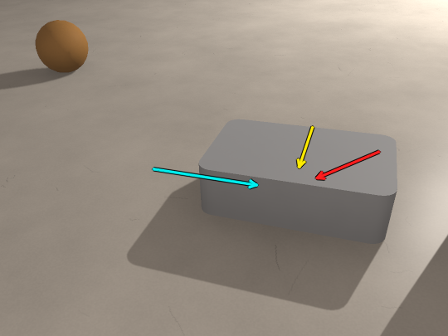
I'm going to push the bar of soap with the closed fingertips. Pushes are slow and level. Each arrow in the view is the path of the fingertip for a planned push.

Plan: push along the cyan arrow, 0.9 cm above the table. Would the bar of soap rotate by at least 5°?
Yes.
